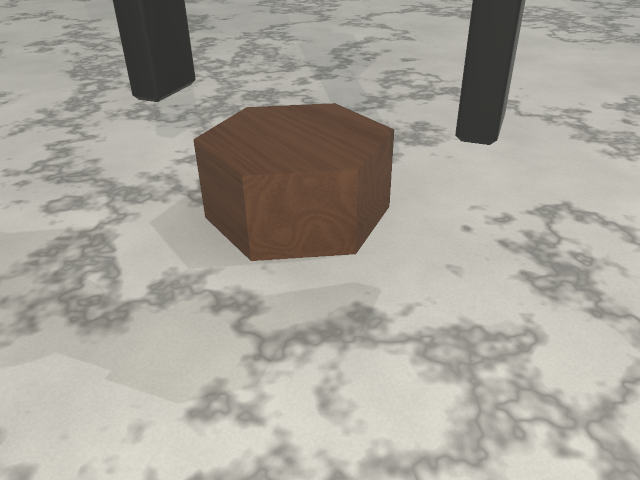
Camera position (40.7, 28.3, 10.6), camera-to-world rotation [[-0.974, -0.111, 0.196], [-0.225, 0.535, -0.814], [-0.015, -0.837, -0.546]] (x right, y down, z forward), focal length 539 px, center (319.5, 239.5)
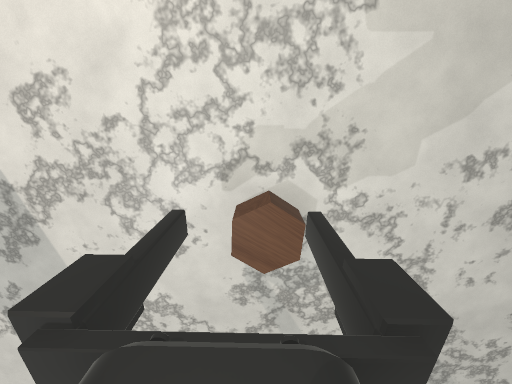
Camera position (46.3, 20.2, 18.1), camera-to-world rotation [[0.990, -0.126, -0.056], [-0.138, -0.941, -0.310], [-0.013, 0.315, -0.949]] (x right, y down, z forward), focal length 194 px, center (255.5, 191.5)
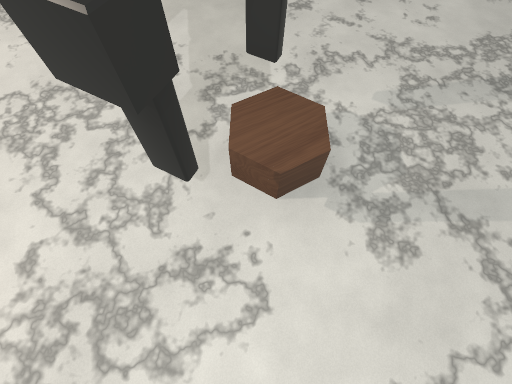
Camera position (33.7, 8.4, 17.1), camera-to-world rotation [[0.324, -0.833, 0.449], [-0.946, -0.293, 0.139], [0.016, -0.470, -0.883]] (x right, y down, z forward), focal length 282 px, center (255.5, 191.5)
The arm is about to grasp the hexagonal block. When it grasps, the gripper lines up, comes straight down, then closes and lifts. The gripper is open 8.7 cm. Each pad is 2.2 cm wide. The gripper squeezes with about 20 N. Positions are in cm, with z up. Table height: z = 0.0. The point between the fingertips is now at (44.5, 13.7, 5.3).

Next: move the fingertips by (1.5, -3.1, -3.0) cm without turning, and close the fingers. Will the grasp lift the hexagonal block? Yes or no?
Yes

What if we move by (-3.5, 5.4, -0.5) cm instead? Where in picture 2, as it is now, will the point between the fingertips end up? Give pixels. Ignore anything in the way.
(184, 155)

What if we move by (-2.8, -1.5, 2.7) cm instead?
(204, 269)

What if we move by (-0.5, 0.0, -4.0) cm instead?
(243, 203)

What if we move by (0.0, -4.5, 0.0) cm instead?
(254, 272)

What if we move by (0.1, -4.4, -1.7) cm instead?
(256, 258)

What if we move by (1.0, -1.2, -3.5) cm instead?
(261, 216)

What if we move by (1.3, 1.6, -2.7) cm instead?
(260, 189)
